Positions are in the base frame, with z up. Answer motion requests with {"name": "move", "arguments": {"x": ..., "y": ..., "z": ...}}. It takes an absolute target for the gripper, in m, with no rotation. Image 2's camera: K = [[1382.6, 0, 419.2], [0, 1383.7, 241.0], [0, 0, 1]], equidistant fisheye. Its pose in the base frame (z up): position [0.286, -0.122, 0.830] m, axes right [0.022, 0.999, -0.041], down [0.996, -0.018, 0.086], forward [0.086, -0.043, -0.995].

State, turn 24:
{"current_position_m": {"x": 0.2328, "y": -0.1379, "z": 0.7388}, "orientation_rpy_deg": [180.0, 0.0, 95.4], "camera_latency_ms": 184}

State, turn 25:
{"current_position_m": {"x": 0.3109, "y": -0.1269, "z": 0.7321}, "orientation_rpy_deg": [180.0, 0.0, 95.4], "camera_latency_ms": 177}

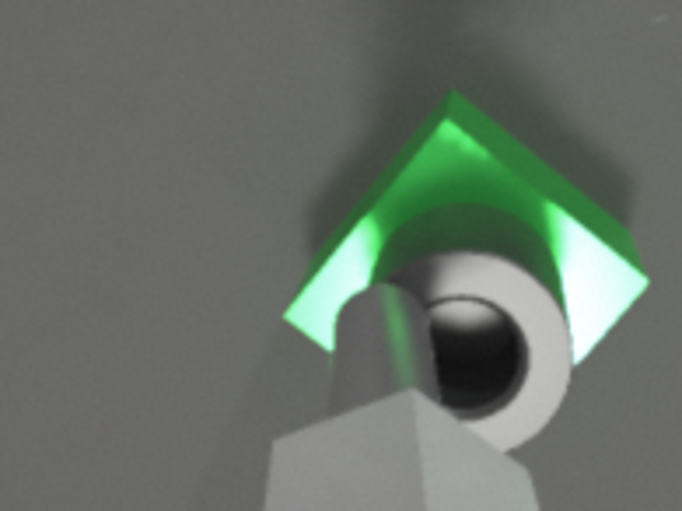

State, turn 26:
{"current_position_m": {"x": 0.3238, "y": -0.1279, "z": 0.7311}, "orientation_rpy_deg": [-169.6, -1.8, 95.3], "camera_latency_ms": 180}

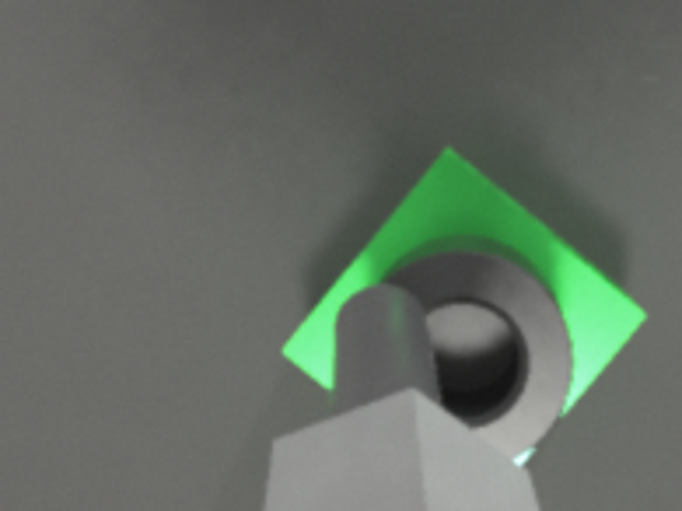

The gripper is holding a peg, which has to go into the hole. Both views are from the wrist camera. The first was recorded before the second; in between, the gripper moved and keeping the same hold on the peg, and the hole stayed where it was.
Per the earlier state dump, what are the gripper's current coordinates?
{"x": 0.3238, "y": -0.1279, "z": 0.7311}

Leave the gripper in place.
{"name": "move", "arguments": {"x": 0.3238, "y": -0.1279, "z": 0.7311}}
